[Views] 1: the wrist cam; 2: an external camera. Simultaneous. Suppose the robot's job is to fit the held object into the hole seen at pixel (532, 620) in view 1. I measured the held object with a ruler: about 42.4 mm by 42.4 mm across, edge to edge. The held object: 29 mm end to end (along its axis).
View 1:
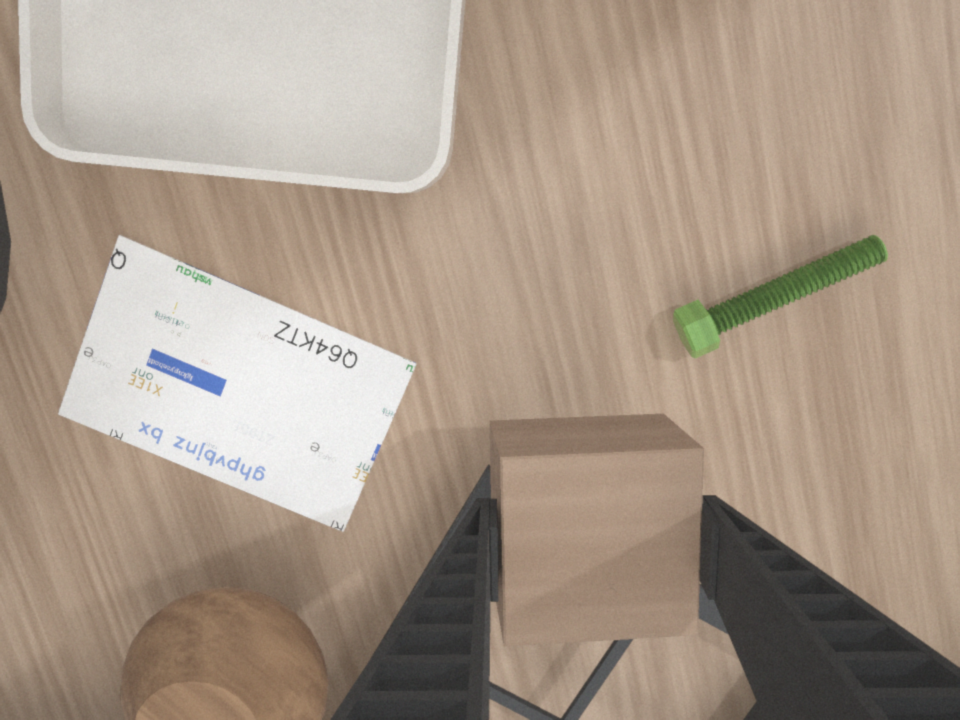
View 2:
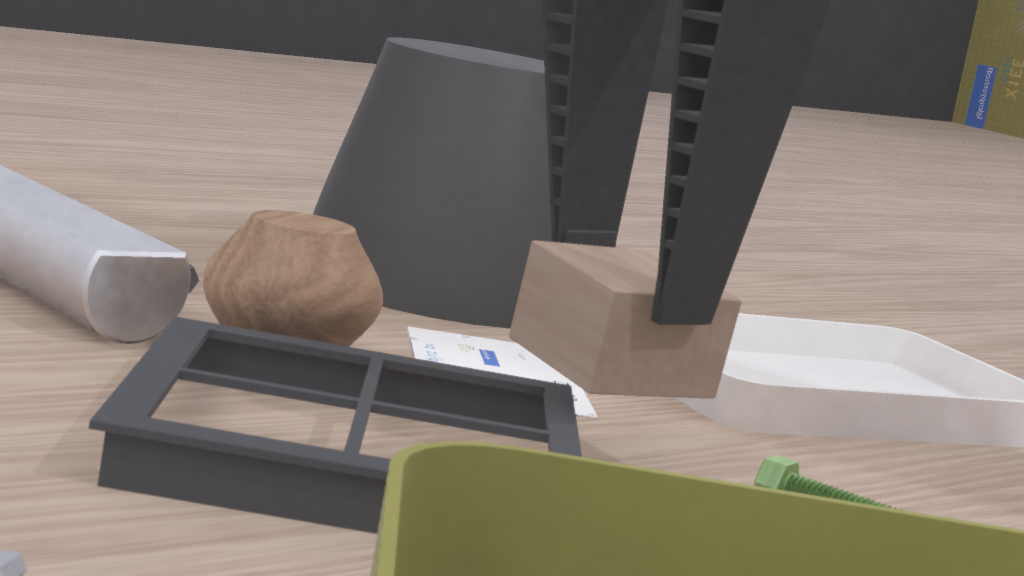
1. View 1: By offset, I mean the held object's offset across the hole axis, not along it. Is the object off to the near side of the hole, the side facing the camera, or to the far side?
near
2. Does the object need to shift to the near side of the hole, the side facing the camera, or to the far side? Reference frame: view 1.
far
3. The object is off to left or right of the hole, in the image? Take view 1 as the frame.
Right
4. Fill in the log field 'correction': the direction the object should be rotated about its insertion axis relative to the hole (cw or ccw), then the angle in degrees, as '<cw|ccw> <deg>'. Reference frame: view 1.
cw 31
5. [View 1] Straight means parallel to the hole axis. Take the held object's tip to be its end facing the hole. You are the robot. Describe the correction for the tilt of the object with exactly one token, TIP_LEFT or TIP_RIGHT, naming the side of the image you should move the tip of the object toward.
TIP_RIGHT
